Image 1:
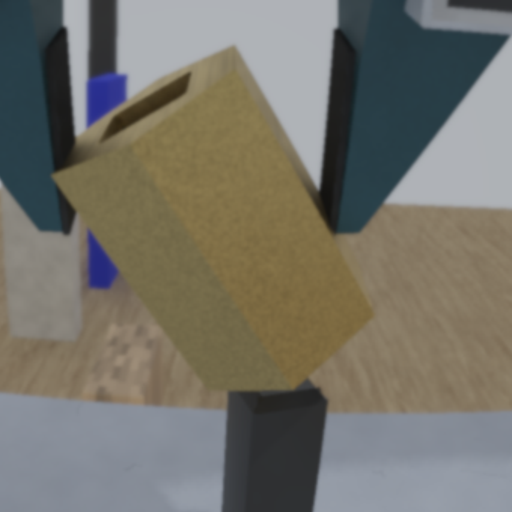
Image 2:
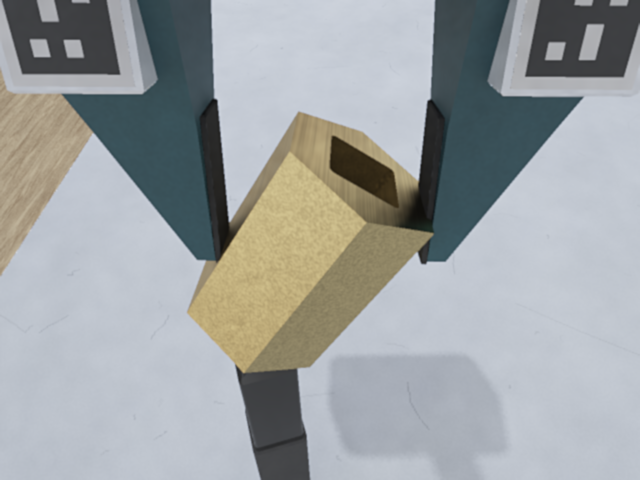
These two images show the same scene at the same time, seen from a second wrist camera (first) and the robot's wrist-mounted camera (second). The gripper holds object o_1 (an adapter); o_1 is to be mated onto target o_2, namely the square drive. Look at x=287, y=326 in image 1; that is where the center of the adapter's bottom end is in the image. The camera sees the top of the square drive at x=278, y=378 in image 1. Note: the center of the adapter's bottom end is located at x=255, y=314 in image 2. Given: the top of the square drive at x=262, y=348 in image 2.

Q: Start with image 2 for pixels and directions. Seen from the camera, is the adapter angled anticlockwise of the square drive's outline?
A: No
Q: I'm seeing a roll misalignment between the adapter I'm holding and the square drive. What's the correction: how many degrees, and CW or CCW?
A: 21.8° CCW
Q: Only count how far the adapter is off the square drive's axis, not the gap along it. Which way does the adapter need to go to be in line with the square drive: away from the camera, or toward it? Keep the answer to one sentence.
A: It needs to go toward the camera.
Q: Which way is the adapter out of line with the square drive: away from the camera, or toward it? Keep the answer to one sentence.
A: It is out of line away from the camera.
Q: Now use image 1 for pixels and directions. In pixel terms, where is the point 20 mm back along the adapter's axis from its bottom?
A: x=220, y=221
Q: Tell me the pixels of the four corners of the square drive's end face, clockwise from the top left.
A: x=235, y=367, x=295, y=359, x=322, y=389, x=259, y=399
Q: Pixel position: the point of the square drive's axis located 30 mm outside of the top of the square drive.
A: x=291, y=193
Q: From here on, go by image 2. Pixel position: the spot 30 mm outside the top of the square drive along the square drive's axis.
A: x=245, y=253
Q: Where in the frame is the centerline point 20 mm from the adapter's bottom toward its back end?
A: x=305, y=248
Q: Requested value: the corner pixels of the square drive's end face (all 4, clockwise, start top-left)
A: x=233, y=334, x=280, y=322, x=291, y=362, x=242, y=375
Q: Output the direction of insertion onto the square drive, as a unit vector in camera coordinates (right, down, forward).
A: [0.02, 0.70, 0.72]
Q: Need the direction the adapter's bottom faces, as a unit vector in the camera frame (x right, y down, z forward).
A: [-0.52, 0.68, 0.52]
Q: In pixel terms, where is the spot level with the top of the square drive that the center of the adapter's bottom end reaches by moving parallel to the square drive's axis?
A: x=260, y=341
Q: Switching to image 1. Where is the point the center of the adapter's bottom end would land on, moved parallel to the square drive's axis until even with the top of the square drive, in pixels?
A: x=282, y=383
